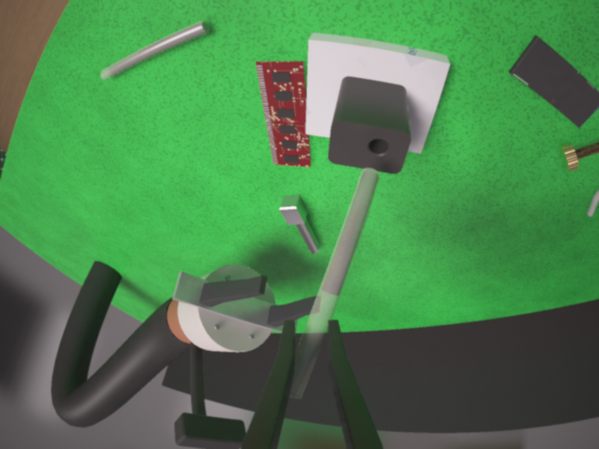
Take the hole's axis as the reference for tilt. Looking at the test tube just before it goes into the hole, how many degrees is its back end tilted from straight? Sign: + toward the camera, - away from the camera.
-19°
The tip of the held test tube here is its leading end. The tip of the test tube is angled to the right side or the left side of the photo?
It is angled to the right side.
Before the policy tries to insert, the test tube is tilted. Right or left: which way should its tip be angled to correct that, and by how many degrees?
Left, 12 degrees
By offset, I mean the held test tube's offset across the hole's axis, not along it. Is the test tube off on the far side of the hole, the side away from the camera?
Yes
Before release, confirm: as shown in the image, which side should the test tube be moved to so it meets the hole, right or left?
Right
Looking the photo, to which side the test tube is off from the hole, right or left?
Left
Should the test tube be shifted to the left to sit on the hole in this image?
No
